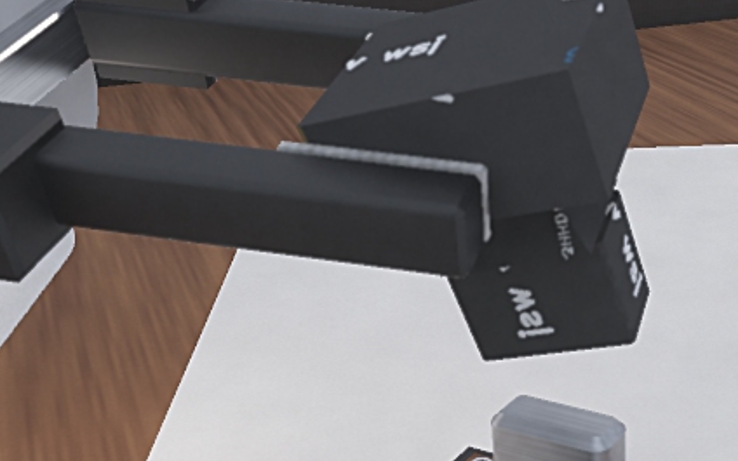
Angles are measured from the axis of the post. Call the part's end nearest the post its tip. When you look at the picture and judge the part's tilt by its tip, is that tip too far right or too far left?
The tip is too far right.
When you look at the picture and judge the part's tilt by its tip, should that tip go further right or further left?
The tip should go further left.
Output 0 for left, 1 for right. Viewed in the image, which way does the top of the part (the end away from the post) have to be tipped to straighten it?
1
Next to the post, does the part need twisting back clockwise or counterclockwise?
clockwise
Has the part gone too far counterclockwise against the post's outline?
Yes
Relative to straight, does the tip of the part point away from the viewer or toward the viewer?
away
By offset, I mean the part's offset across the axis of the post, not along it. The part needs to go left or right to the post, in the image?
Left
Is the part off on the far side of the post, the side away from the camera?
Yes
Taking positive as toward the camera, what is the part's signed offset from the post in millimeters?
-5.2 mm
